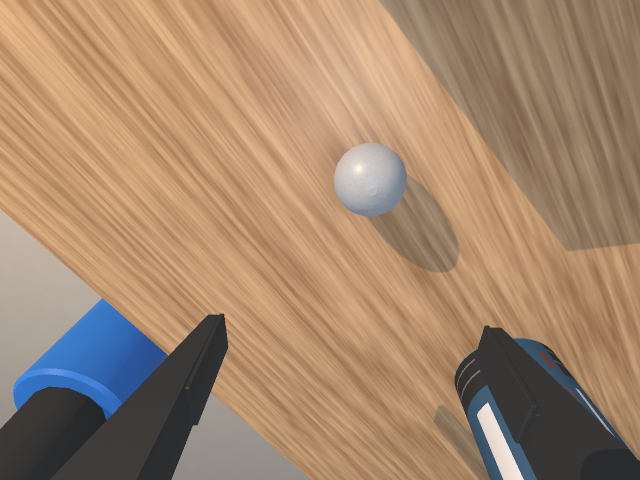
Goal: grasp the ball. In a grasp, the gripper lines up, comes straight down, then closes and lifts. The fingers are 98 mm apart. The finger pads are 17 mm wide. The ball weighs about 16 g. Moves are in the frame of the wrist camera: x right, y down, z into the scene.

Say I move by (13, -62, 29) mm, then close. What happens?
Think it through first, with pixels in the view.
Open fingertips: (270, 185) and (477, 192)
Their height above the table: 34 mm
Way in: clear.
The fingers overlap it by 3 mm from their tips.
They meet a corner or a slope.
That's too steep for friction to hold.
Answer: It slips out of the fingers as they lift.

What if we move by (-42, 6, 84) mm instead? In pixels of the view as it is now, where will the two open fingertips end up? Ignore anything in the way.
(197, 304) and (349, 311)

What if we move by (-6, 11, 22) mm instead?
(225, 341) and (442, 351)

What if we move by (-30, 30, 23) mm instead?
(174, 380) and (388, 392)

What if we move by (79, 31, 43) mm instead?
(402, 368) and (594, 377)
